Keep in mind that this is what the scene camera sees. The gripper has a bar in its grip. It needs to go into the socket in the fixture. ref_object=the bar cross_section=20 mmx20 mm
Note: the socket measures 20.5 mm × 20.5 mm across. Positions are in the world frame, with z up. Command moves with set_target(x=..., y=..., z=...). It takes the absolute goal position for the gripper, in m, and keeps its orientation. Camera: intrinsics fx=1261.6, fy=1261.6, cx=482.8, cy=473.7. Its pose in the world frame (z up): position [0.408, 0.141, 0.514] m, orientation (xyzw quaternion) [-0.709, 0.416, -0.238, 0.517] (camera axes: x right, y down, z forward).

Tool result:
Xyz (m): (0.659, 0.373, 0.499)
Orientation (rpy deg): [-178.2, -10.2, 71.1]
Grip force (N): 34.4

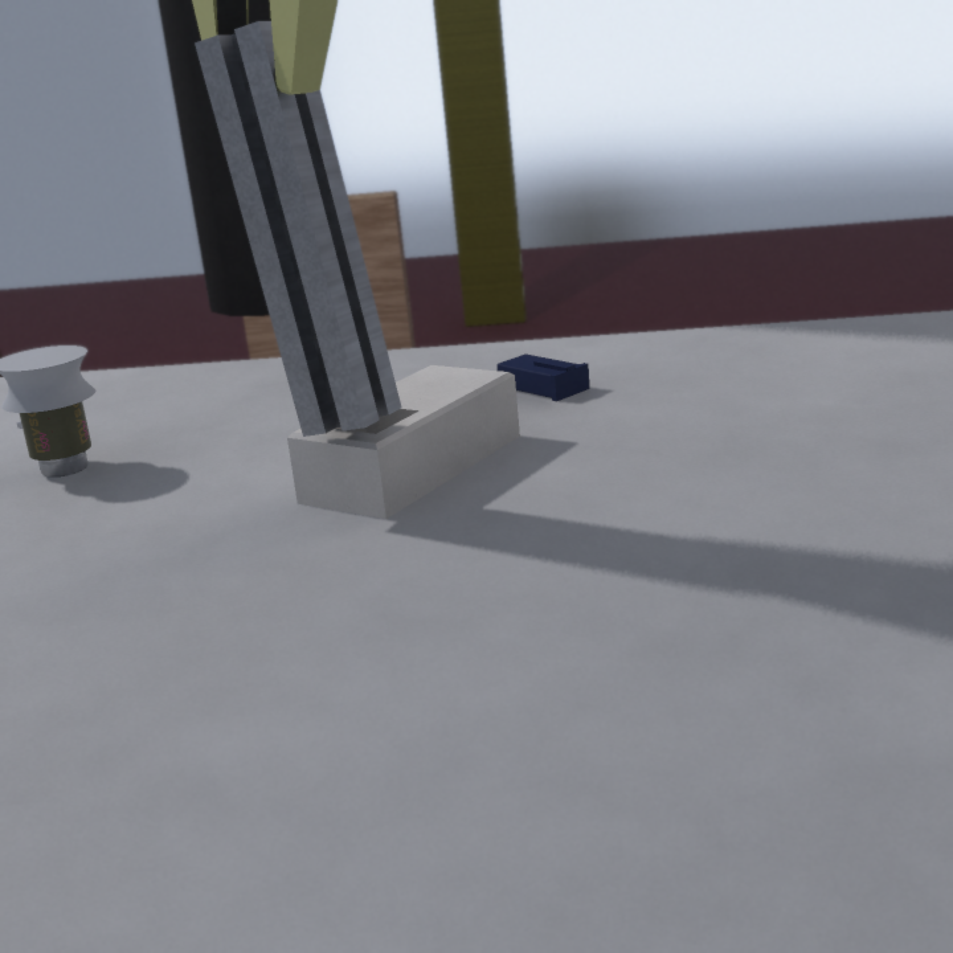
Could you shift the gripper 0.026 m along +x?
set_target(x=0.685, y=0.373, z=0.499)

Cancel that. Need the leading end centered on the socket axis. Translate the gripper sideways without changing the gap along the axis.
set_target(x=0.672, y=0.378, z=0.499)
